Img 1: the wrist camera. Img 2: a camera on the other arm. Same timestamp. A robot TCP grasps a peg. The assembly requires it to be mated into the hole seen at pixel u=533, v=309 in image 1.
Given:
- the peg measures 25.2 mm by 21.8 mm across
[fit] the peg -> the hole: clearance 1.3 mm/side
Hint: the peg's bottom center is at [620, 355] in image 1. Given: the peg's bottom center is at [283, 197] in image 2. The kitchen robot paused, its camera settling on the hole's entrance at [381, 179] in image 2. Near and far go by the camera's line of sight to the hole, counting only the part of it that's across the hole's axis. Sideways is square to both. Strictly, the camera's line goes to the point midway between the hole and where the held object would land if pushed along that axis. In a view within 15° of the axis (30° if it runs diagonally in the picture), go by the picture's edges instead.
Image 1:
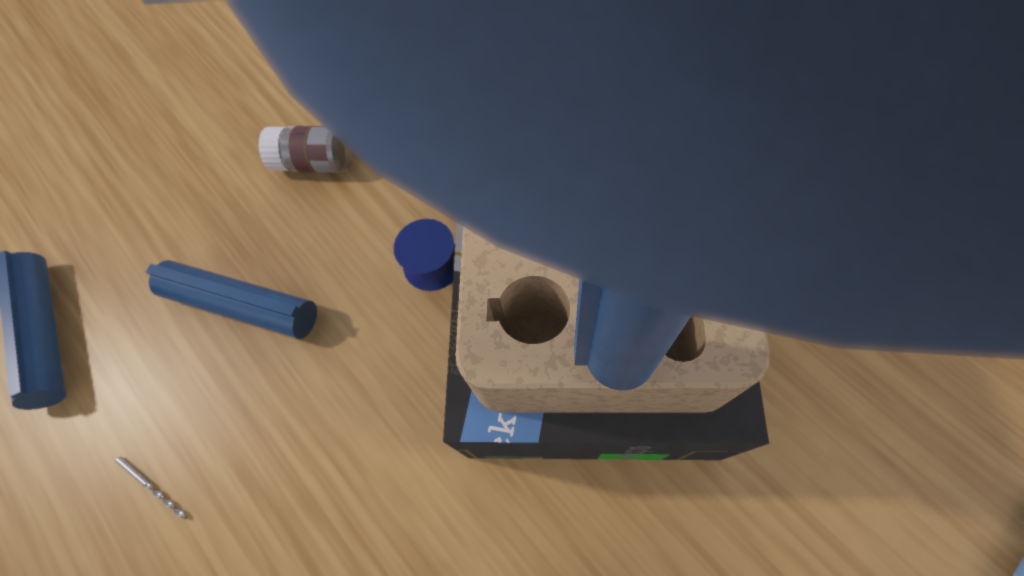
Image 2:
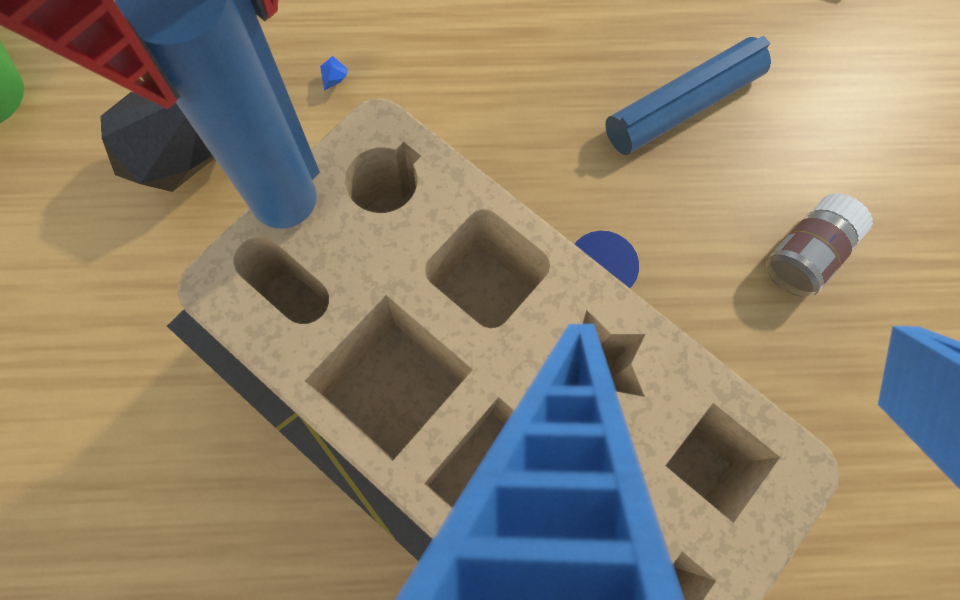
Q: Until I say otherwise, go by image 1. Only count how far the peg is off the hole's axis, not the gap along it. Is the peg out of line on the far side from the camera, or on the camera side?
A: On the camera side, 14 mm.

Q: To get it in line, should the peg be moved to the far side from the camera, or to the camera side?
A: To the far side from the camera, 14 mm.

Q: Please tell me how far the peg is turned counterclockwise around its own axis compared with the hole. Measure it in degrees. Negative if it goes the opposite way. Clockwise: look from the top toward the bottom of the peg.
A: 1
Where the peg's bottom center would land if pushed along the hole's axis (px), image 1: [619, 359]
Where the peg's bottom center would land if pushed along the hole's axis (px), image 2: [286, 203]
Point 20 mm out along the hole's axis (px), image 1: [530, 285]
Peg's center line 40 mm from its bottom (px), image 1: [637, 312]
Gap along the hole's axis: 0.5 cm
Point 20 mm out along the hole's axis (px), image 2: [374, 150]
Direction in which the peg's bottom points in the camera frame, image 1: [0.08, 0.37, 0.92]
